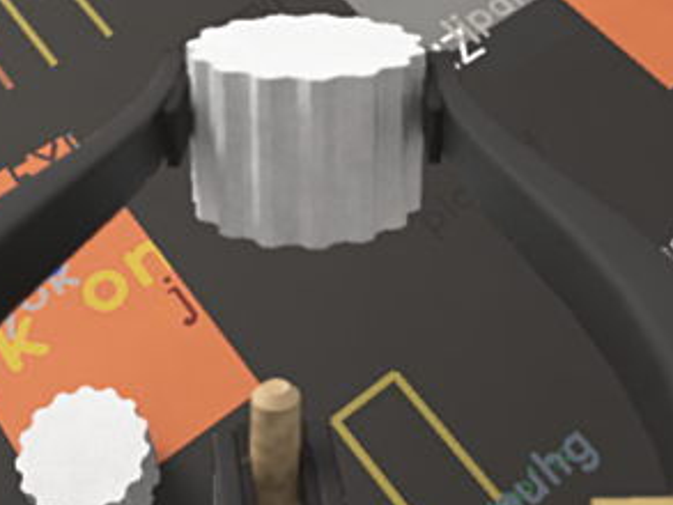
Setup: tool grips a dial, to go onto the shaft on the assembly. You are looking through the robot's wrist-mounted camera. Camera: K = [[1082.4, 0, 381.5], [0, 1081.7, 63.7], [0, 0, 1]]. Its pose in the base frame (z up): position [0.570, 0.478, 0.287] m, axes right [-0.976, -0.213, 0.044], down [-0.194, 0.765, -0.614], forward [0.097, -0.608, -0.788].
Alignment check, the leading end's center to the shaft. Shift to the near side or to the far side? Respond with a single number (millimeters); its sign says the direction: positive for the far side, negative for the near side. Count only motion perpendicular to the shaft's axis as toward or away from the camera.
-6.2
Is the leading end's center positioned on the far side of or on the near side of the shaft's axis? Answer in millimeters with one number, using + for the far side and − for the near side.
+6.2
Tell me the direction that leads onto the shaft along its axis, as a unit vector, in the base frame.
[-0.12, 0.56, -0.82]
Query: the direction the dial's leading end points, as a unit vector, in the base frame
[-0.14, 0.56, -0.82]
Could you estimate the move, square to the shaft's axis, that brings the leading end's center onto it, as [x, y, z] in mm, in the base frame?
[2.5, 5.9, 3.7]
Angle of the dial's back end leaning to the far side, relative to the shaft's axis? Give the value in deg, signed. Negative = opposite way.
0
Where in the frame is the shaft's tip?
(275, 386)
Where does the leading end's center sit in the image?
(307, 197)
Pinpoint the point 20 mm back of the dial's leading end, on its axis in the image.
(306, 59)
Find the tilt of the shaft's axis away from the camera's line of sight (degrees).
57 degrees
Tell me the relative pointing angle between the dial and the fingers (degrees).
90 degrees
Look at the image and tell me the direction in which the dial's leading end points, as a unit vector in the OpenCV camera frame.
[-0.01, 0.96, 0.29]
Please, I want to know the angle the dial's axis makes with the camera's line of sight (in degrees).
66 degrees
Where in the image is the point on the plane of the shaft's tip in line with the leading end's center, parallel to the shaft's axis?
(304, 361)
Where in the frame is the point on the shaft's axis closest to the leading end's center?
(278, 216)
